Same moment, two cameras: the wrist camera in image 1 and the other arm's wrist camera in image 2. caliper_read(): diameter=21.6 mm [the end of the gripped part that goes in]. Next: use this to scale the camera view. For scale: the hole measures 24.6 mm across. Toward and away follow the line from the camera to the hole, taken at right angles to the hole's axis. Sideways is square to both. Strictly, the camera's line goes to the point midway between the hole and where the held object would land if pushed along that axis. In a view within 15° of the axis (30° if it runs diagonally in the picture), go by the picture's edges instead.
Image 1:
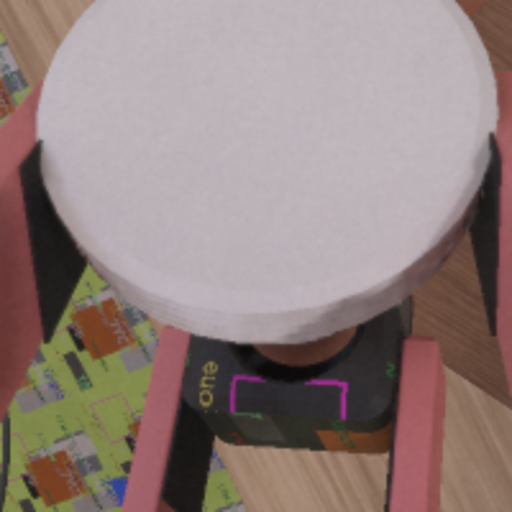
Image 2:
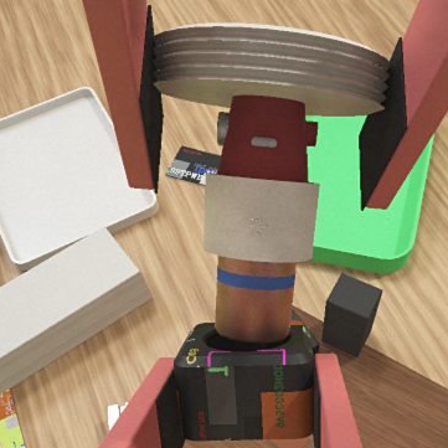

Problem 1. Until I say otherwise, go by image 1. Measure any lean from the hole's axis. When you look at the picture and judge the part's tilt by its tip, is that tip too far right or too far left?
The tip is too far left.
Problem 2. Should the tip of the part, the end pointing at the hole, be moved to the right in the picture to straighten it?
Yes
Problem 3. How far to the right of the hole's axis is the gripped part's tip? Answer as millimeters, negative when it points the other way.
1
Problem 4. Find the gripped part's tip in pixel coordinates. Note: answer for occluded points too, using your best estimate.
(301, 309)
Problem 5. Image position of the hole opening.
(294, 313)
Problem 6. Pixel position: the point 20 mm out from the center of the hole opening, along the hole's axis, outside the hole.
(272, 267)
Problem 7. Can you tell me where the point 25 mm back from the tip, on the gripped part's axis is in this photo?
(291, 248)
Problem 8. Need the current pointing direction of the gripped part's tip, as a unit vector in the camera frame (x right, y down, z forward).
[0.02, 0.55, 0.83]
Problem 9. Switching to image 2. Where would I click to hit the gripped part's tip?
(252, 331)
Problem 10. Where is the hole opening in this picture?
(247, 336)
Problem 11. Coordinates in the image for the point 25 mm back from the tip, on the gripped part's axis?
(258, 243)
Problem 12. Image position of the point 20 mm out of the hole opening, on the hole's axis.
(243, 267)
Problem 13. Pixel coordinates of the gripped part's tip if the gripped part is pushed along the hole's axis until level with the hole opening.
(252, 336)
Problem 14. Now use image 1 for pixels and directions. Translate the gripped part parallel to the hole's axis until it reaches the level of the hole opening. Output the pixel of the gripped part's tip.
(302, 312)
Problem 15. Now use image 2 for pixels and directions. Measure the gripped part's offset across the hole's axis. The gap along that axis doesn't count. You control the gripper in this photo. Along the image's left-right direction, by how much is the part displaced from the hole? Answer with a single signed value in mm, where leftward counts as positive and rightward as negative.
-1 mm
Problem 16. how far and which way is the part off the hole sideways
1 mm right
